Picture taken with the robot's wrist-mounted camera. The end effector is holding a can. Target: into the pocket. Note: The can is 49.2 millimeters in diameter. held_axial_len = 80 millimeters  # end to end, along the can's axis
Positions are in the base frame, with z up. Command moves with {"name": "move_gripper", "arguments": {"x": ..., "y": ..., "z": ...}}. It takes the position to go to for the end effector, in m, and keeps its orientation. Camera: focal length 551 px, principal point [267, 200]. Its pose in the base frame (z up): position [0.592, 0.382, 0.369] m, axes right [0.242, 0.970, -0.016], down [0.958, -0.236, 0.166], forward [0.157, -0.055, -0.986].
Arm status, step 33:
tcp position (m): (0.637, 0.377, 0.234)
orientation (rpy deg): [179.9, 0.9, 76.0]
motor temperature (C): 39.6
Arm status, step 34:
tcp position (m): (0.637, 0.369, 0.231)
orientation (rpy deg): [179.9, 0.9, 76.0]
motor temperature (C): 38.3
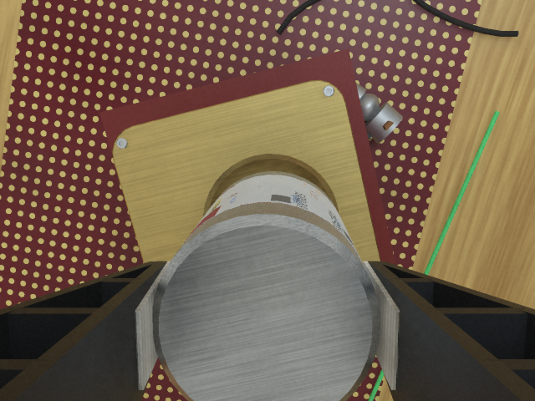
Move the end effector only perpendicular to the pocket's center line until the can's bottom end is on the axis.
{"name": "move_gripper", "arguments": {"x": 0.636, "y": 0.368, "z": 0.231}}
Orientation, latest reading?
[179.9, 0.9, 76.0]
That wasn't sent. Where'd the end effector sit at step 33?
(0.637, 0.377, 0.234)
